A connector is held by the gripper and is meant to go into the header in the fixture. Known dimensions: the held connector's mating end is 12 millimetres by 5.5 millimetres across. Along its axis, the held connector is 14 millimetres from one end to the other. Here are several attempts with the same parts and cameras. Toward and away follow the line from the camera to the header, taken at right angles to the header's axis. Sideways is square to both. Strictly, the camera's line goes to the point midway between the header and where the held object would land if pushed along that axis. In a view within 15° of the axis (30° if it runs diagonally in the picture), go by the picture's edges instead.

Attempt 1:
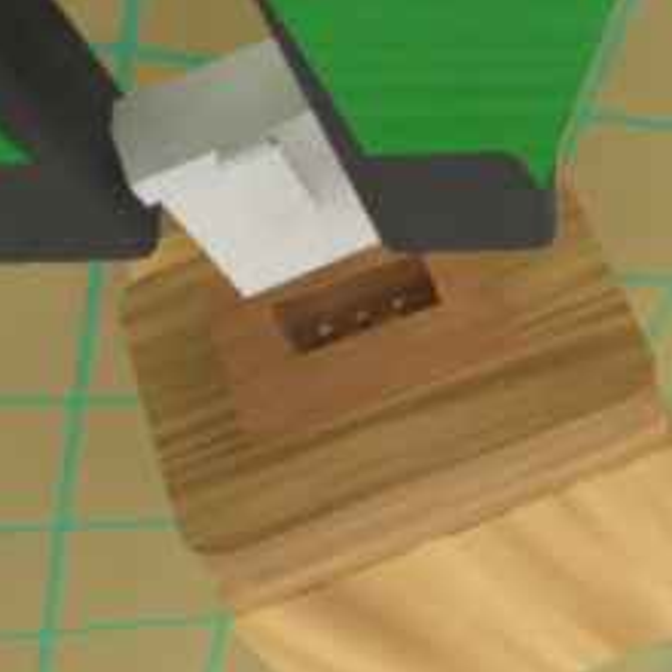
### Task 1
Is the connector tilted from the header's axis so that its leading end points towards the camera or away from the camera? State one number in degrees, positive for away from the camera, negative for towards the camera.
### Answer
8.6
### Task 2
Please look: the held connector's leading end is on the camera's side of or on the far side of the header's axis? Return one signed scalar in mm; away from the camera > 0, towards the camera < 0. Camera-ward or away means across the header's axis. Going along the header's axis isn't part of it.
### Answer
-4.0
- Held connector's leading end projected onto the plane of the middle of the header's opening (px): (373,340)

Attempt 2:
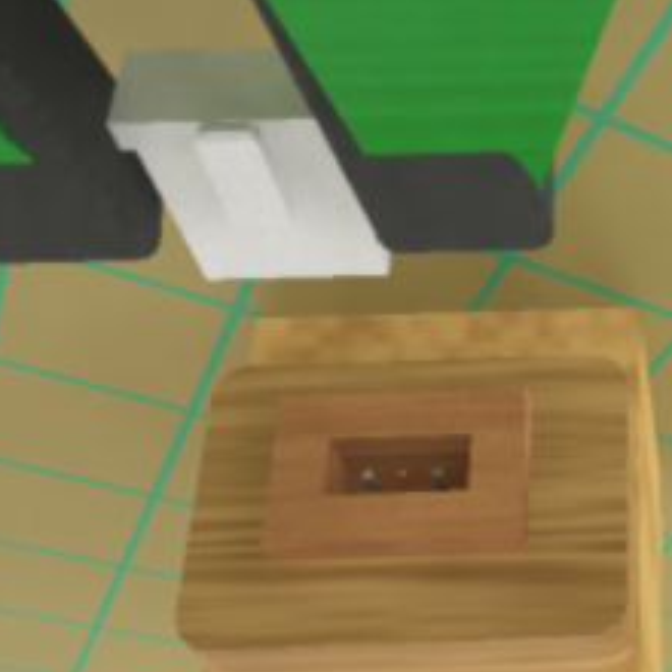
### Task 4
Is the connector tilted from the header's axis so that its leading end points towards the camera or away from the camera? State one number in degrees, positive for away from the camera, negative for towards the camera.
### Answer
0.0
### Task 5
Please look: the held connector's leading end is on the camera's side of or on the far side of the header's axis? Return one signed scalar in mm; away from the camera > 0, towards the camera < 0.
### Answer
0.0
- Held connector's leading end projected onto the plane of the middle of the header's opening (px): (398,464)

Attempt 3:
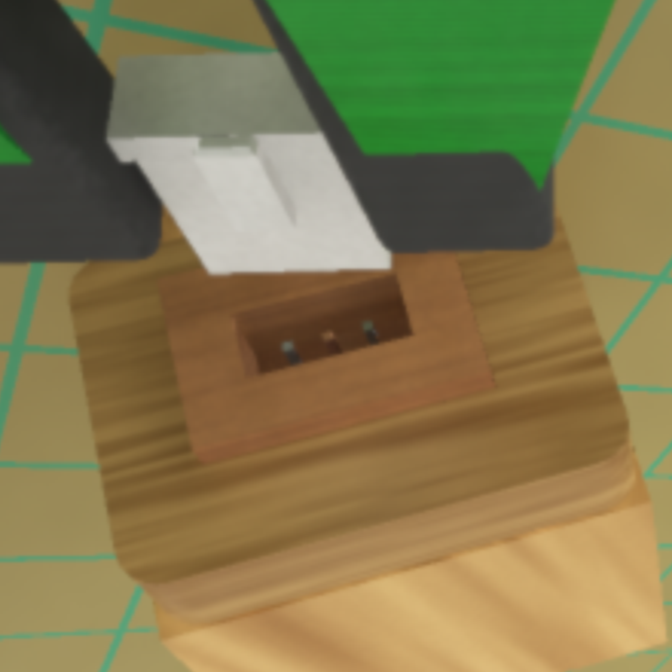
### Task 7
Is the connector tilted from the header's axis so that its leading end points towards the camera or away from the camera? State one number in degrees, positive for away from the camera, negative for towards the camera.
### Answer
0.7
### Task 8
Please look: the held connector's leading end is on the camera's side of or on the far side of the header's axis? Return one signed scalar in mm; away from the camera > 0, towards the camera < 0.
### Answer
0.6
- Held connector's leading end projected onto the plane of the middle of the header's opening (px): (337,311)

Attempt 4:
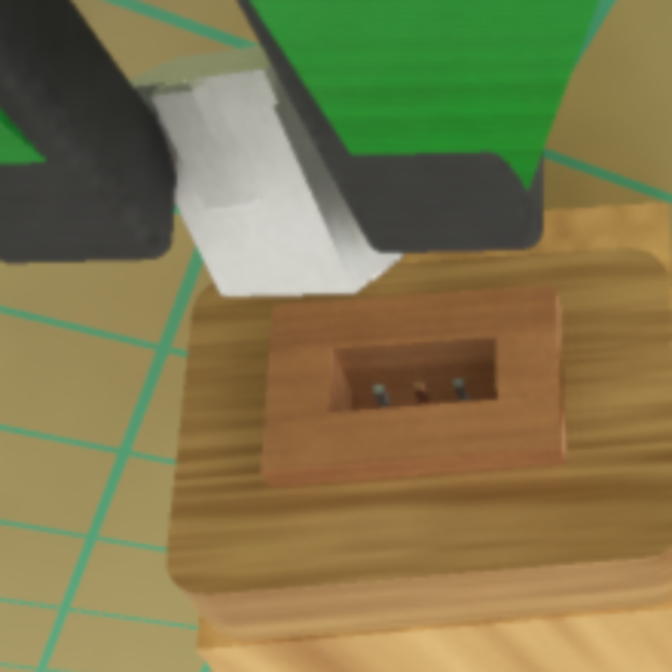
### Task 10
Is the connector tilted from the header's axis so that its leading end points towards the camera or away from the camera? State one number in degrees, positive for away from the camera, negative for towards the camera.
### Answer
-30.7
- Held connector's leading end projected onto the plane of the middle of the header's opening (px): (358,377)

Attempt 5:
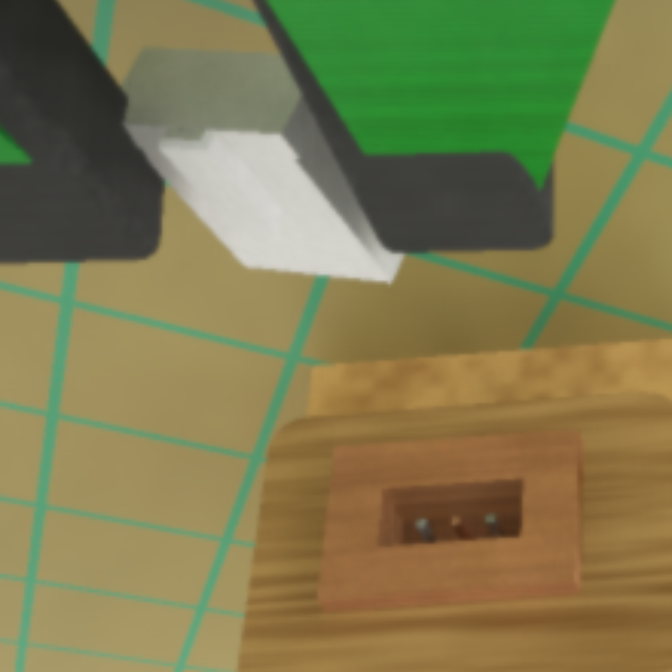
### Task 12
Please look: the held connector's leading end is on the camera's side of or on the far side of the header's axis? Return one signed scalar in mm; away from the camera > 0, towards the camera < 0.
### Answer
4.2
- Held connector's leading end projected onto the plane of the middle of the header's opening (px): (451,467)

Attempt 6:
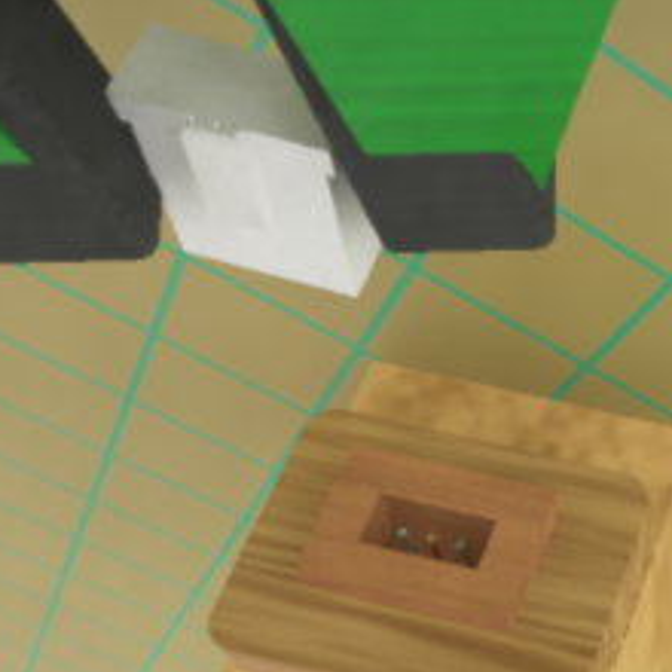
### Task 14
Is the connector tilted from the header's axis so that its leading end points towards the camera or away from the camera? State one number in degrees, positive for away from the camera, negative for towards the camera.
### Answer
3.7
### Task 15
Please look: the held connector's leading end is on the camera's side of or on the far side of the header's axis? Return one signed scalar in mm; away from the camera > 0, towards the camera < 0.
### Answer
-3.1
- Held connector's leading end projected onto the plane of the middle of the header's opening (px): (428,560)

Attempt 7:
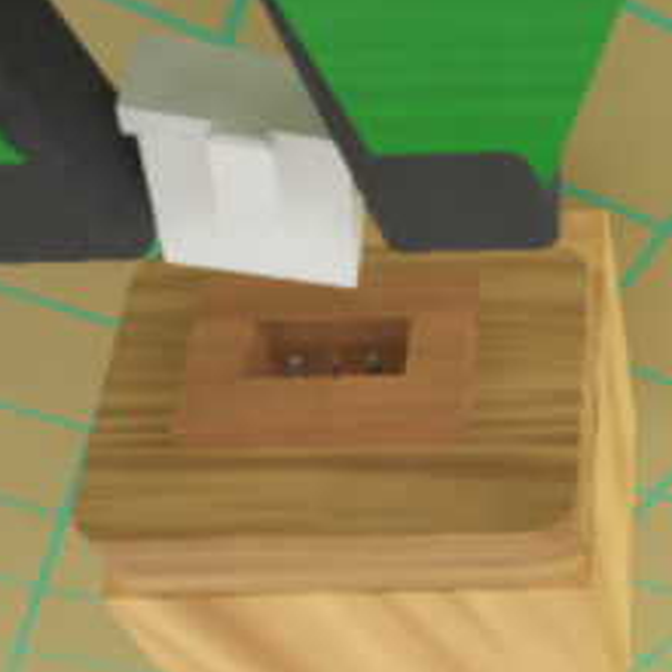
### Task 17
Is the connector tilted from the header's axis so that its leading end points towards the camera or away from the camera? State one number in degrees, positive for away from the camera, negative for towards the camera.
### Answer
9.0
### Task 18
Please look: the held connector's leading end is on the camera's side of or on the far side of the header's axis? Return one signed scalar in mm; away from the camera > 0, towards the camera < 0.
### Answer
-2.3
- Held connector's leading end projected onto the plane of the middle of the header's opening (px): (323,372)

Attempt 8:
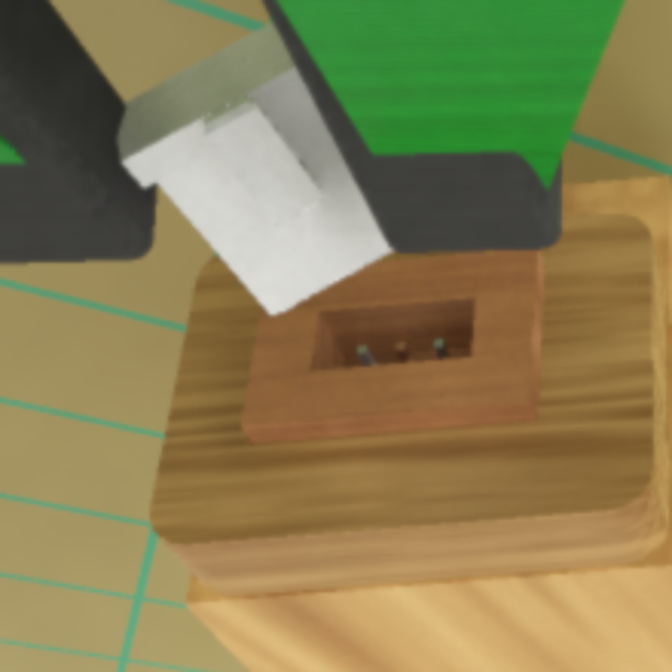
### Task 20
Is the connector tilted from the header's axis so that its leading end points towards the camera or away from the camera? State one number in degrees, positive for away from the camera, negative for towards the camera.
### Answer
-9.1
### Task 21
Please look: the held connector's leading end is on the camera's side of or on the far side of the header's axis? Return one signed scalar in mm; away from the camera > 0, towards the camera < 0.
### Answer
-2.3
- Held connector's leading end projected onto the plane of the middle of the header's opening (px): (398,356)
